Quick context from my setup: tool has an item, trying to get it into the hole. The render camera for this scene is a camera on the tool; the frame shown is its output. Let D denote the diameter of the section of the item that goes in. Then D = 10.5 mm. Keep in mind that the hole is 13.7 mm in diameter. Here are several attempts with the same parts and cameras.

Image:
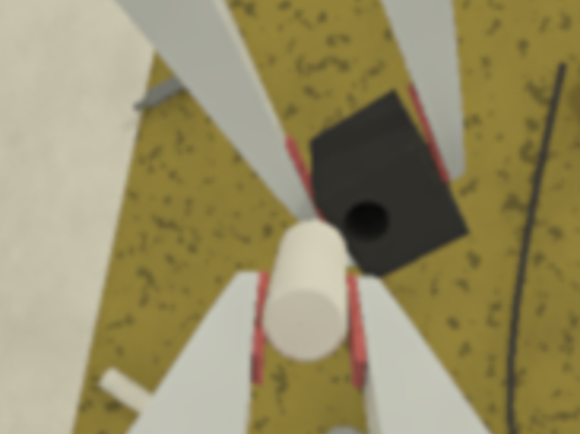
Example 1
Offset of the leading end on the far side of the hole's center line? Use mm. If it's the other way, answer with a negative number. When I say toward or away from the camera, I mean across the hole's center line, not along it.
-5

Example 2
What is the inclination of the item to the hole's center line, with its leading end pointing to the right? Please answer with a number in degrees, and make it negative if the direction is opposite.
+2

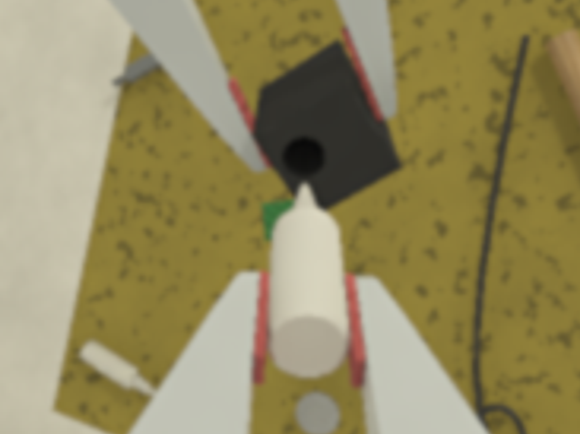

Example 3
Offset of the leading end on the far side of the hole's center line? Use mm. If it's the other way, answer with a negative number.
0

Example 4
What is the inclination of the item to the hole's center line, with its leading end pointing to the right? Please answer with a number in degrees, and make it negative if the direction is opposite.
0

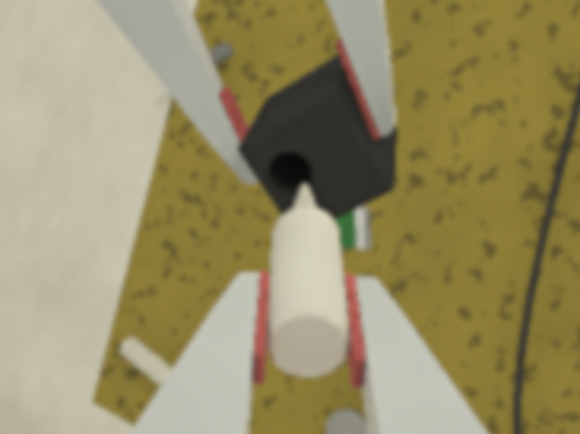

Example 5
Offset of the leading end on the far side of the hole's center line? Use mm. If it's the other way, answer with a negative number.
-2

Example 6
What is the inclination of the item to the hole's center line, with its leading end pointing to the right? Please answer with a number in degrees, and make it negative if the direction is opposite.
-7

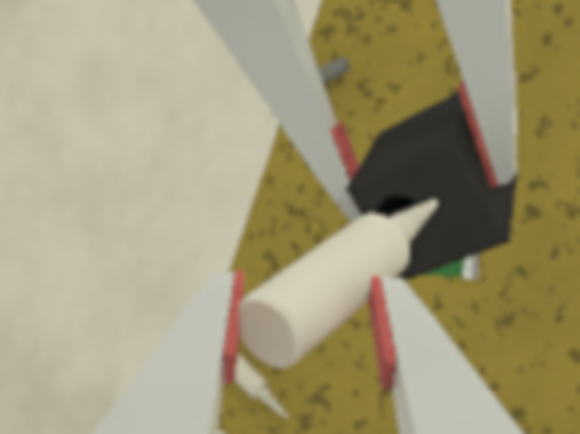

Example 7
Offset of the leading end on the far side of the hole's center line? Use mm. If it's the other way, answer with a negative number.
-11

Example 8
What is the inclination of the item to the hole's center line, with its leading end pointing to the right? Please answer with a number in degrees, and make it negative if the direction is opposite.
+17

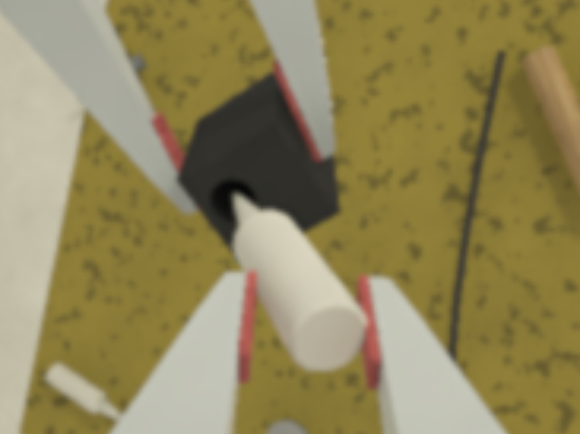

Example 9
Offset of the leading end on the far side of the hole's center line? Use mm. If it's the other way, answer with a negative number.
-2

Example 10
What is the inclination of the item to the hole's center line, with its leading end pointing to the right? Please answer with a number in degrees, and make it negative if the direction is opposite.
-17

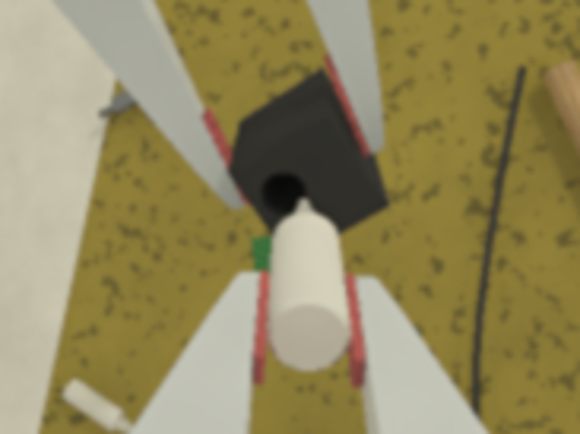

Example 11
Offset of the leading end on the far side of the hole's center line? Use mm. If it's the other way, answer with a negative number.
+2

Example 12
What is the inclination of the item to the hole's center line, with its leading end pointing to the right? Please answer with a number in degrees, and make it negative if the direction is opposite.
0

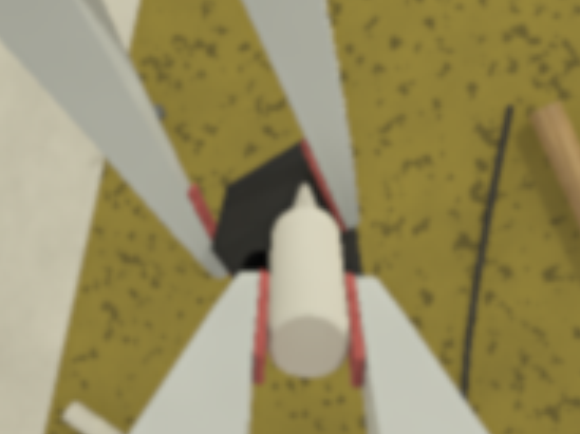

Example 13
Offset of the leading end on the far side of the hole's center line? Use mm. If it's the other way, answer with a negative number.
-28

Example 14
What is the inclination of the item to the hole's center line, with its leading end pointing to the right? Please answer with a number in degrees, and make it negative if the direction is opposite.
-1

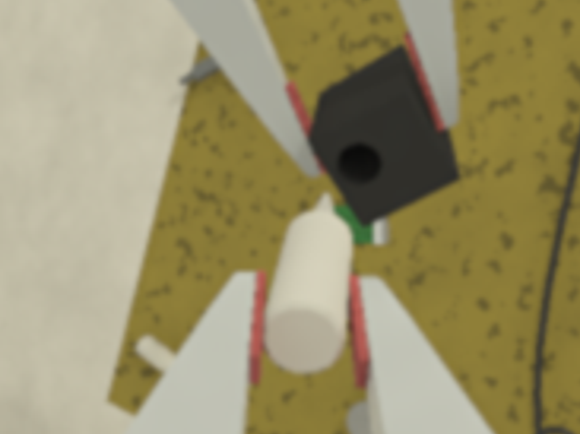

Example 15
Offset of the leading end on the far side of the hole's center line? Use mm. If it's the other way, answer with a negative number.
+3
